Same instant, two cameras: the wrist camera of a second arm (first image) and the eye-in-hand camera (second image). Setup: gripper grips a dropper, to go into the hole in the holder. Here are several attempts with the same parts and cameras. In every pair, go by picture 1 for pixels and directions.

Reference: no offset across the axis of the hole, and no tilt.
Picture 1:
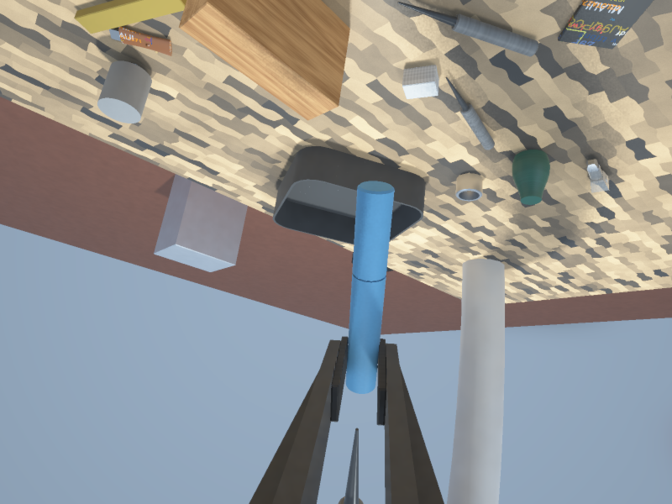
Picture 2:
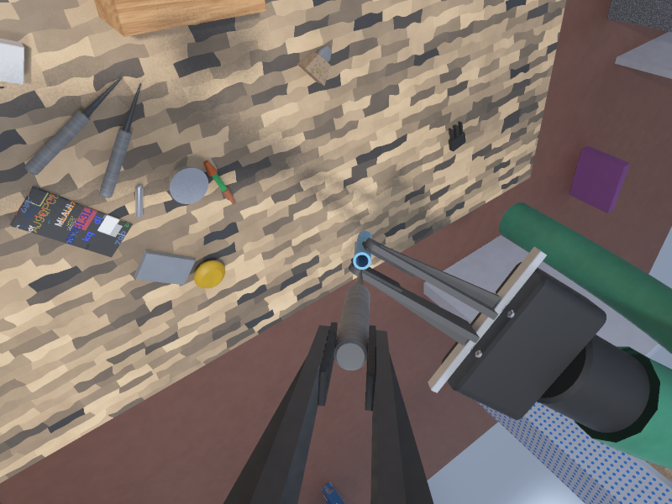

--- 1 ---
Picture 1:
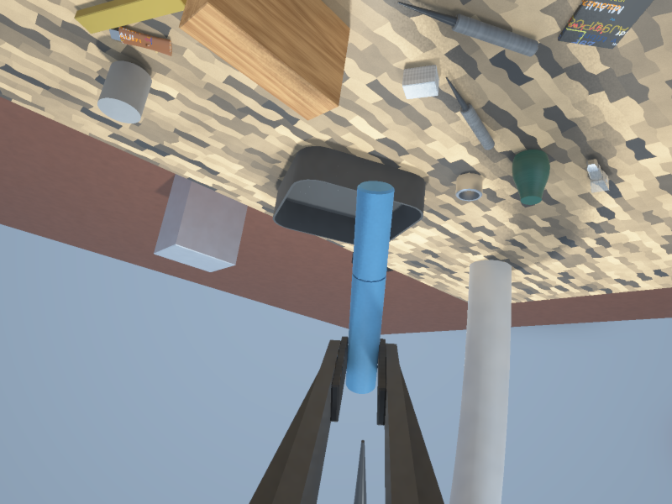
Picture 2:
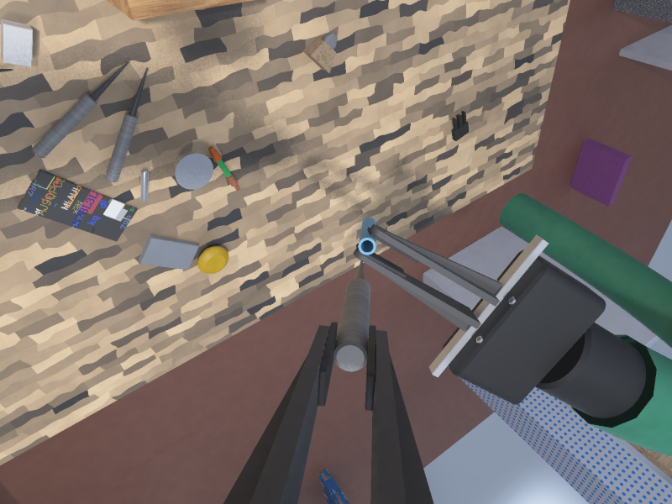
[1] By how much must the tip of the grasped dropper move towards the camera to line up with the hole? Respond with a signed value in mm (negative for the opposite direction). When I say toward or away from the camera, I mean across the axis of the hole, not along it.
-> +1.2
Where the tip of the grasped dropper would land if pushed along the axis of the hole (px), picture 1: (368, 381)
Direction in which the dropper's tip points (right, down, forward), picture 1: [0.01, -0.91, -0.42]
